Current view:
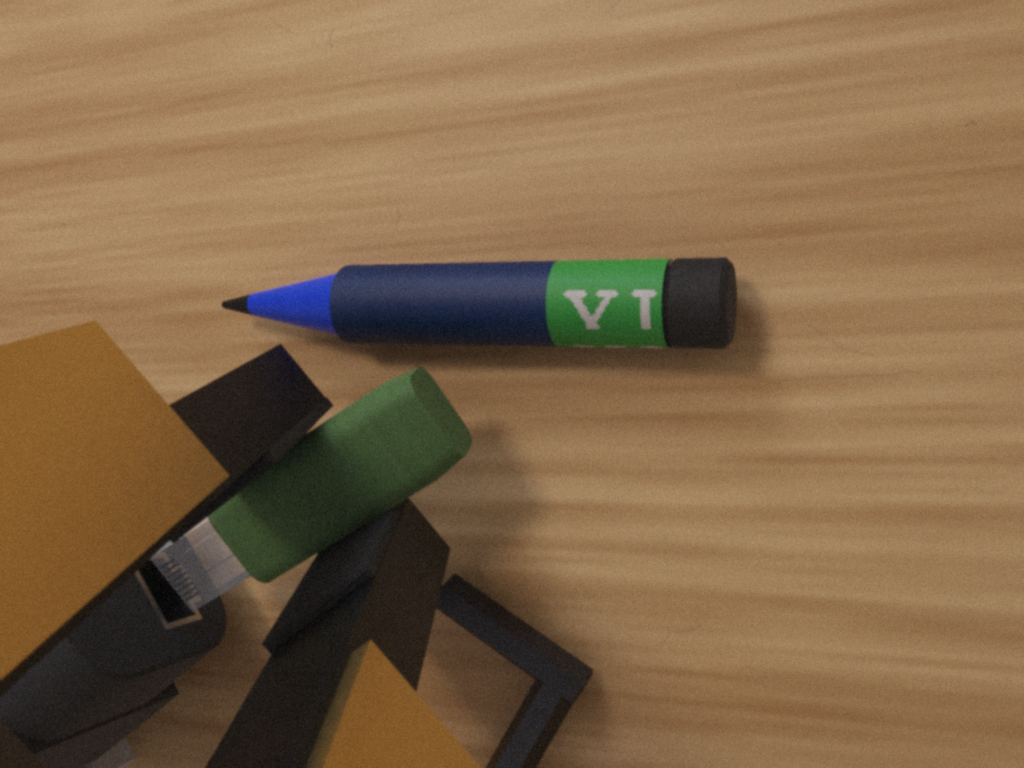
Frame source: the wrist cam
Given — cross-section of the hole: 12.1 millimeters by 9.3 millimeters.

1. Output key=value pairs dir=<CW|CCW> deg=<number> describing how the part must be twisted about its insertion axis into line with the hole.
dir=CW deg=22
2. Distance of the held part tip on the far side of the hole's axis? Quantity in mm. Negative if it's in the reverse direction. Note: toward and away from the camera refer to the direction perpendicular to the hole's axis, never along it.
-0.2
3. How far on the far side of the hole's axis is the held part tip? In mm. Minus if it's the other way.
-0.2
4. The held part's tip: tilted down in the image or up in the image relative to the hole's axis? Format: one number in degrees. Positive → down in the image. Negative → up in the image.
-7
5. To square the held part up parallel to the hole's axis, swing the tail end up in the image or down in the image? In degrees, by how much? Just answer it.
up, 7 degrees
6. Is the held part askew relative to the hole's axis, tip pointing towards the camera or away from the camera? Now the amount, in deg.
0 degrees
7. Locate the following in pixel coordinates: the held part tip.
(179, 576)
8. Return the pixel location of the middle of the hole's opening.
(165, 589)
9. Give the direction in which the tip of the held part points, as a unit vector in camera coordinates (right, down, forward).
[-0.82, 0.51, 0.25]
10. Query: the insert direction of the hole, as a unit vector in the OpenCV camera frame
[-0.75, 0.61, 0.26]
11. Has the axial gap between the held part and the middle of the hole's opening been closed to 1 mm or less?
no
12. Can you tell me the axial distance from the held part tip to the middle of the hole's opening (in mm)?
4.1 mm
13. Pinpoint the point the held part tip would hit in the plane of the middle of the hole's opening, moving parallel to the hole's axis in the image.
(164, 589)
